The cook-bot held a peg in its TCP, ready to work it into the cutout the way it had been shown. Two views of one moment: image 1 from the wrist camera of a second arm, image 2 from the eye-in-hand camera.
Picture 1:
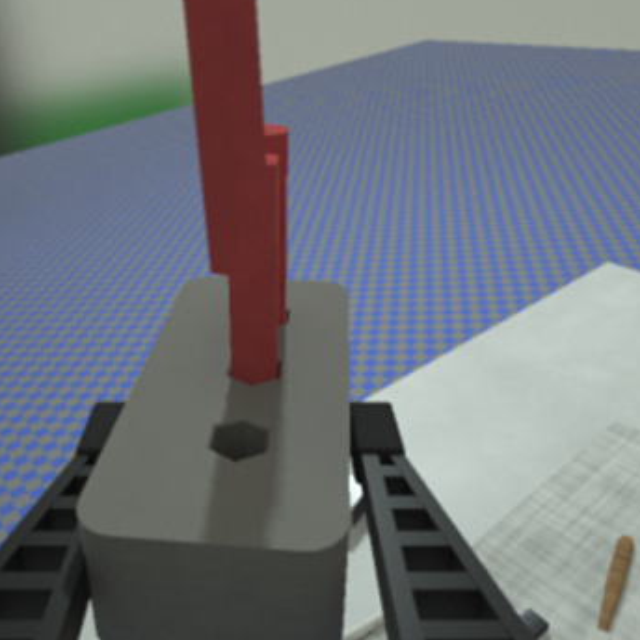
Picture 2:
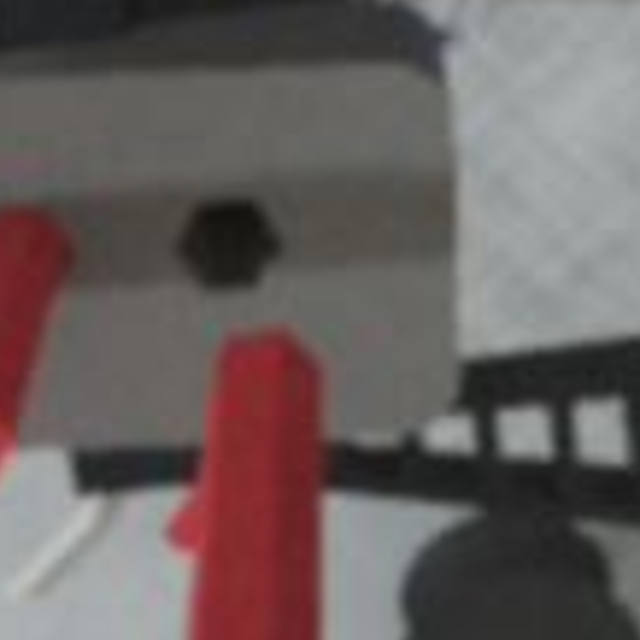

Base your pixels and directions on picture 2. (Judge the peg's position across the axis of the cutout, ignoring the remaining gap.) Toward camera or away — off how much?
1.9 mm toward the camera.
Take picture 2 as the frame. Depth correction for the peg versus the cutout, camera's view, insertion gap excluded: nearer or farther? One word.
farther
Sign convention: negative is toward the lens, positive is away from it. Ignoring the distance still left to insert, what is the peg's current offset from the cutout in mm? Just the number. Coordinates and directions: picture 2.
-1.9
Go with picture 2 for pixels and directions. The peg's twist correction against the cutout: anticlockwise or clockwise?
The twist correction is clockwise.
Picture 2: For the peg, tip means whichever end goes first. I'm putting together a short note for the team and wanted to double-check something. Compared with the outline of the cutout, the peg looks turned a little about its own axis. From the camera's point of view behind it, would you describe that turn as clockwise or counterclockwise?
Counterclockwise
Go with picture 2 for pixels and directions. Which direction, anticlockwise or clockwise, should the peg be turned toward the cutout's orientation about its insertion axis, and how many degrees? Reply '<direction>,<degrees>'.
clockwise,11
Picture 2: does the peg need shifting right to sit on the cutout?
no
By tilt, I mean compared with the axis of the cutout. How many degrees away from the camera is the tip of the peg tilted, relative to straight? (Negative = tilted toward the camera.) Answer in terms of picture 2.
-3°
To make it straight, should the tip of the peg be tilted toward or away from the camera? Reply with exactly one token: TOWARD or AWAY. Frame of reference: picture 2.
AWAY
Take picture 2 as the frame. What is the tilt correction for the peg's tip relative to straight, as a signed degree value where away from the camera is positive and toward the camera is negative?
+3°
